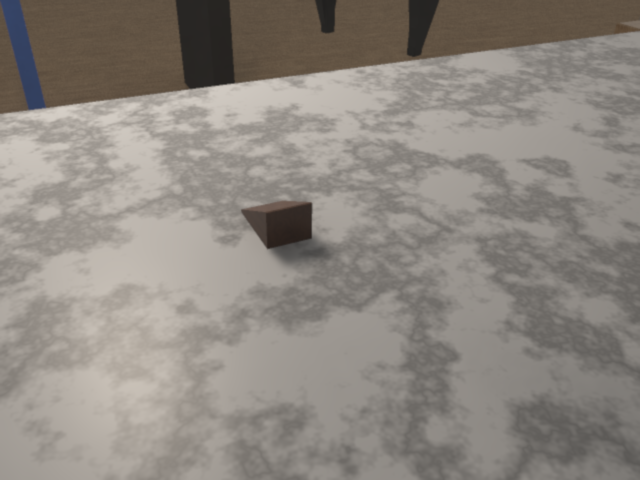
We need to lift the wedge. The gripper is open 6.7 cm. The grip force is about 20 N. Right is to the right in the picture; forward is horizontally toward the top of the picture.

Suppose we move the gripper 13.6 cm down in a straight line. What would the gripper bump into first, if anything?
Nothing
